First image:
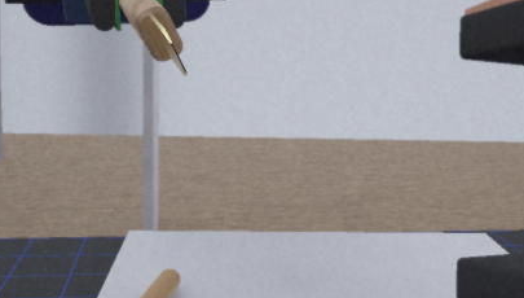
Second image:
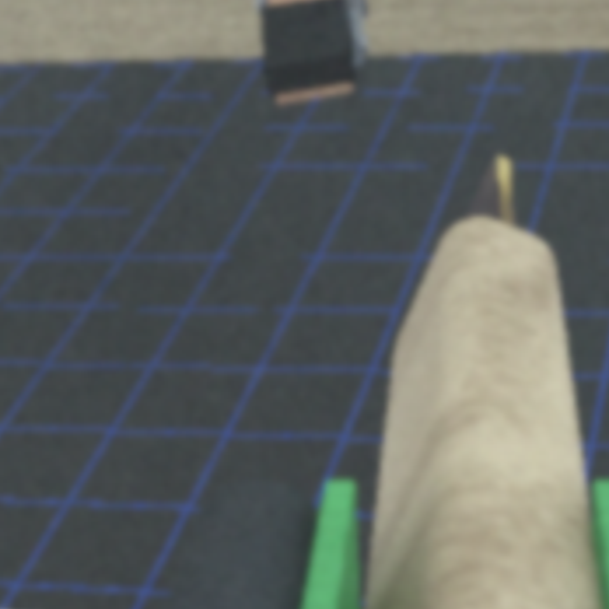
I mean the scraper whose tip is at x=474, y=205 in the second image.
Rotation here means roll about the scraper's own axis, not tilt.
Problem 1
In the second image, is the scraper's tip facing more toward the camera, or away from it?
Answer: away
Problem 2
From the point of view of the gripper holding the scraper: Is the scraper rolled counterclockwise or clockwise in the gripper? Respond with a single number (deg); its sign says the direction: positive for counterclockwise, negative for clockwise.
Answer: -24
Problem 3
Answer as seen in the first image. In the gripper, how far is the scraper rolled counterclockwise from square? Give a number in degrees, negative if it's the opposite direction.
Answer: 24
